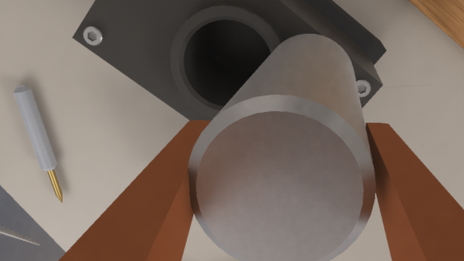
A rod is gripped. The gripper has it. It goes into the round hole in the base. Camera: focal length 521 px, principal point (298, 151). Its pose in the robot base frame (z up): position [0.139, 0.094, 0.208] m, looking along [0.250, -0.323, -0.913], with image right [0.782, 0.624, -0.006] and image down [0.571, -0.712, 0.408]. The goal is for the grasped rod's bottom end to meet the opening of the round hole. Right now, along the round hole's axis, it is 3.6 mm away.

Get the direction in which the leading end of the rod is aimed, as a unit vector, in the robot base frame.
[0.11, -0.04, -0.99]
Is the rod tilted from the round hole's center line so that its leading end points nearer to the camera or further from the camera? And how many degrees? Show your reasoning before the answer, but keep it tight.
Leading end at (309, 78)
50 mm back along its center line: (299, 116)
If it were straight, that would be at (311, 136)
The difference has a component of 17.0 px nearer to the camera
At about 3.89 px/mm, that's 17.0 / 3.89 = 4.4 mm
Its back end leans asin(4.4 / 50) = 5° that way, so its leading end points further from the camera
=> Further, 5°
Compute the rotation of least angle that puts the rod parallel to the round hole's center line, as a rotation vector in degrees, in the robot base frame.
[3, 6, 0]
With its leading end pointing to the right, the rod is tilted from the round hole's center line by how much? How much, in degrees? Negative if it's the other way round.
5
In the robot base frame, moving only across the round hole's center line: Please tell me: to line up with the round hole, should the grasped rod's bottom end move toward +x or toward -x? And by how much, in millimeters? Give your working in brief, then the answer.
Move to the right ≈ -27.3 mm, along [0.91, 0.42, 0.00]
Move further from the camera ≈ 3.1 mm, along [0.42, -0.91, 0.00]
x: -27.3 × 0.91 + 3.1 × 0.42 = -23.5 mm
=> -x, 23.5 mm
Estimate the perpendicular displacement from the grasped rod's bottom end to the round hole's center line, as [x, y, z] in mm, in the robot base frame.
[-23.4, -14.4, 0.0]
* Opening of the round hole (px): (227, 65)
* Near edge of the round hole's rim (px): (235, 21)
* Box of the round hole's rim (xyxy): [183, 20, 272, 108]
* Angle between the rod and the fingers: 9°
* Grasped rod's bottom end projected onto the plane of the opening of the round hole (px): (309, 75)
